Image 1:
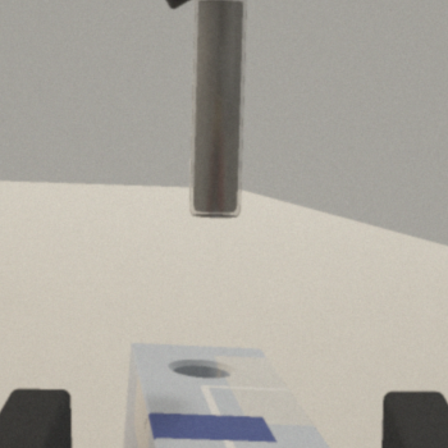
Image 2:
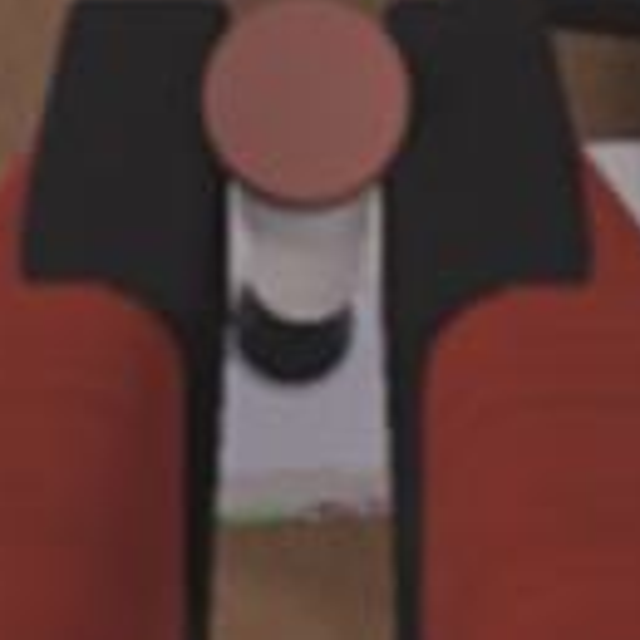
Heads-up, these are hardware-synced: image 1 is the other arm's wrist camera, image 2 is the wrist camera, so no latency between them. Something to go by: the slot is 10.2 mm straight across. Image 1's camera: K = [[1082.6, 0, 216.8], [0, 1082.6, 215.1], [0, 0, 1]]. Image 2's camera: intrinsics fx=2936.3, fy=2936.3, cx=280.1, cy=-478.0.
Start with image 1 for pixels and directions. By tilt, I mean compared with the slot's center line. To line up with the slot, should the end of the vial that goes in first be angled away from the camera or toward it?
away

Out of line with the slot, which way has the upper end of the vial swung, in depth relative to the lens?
Away from the lens
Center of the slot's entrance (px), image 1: (202, 368)
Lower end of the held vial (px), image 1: (214, 215)
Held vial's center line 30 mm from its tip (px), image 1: (219, 39)
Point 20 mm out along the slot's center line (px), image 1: (211, 256)
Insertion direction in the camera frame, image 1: [-0.08, 0.99, 0.12]
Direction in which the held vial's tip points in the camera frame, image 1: [-0.03, 1.00, 0.09]
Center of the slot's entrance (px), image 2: (294, 321)
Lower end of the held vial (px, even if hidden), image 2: (305, 260)
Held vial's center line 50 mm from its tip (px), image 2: (305, 146)
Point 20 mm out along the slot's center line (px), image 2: (302, 277)
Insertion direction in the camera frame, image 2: [-0.03, 0.41, 0.91]
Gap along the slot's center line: 27 mm
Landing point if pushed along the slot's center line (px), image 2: (294, 320)
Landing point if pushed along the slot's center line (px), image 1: (202, 368)
